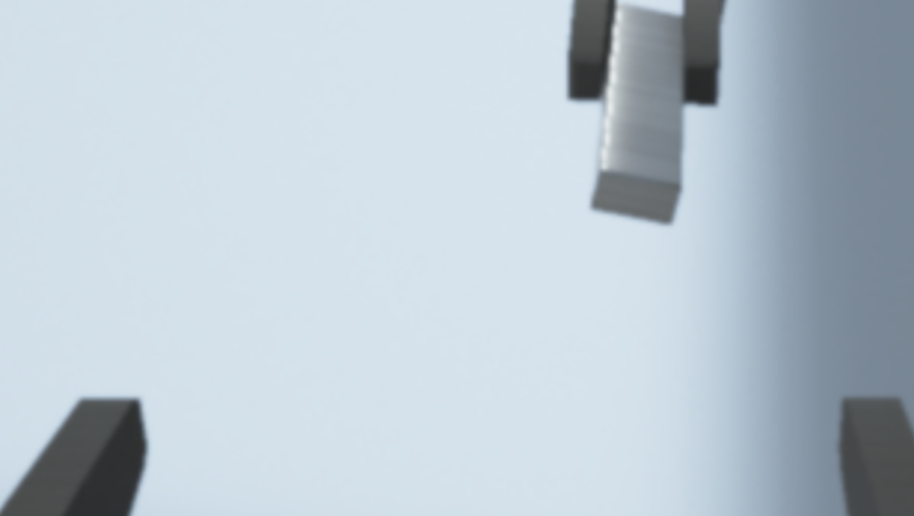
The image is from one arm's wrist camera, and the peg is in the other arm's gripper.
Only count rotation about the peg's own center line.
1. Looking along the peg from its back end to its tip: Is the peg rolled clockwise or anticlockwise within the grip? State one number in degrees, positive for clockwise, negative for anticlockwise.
-11.1
